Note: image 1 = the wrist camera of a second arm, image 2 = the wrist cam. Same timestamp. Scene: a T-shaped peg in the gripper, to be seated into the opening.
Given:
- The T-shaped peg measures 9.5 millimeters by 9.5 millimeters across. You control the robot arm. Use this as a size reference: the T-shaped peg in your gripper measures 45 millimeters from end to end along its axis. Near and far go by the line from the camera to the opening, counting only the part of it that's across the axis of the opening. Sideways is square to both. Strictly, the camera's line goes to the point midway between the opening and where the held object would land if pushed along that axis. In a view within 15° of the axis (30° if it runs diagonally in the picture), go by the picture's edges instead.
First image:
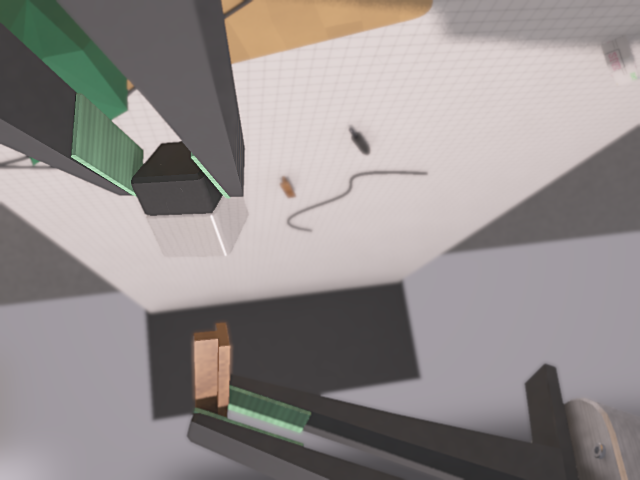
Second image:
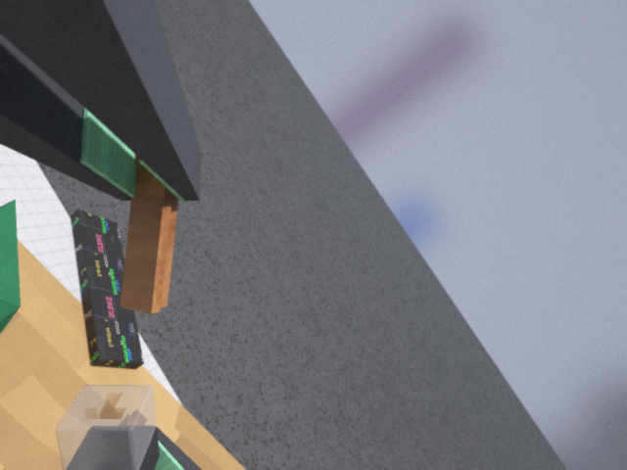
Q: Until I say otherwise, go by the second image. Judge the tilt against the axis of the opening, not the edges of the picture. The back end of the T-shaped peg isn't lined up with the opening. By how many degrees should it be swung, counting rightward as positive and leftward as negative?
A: -12°
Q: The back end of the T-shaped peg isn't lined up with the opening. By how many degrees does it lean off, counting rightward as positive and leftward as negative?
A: +12°
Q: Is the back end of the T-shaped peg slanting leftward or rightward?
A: It slants rightward.
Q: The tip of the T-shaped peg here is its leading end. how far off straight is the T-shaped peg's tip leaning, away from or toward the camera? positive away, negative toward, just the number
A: -12°
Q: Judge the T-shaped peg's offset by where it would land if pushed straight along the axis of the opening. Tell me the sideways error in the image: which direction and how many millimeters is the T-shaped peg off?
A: Right, 12.6 mm
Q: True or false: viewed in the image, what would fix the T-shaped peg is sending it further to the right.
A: False
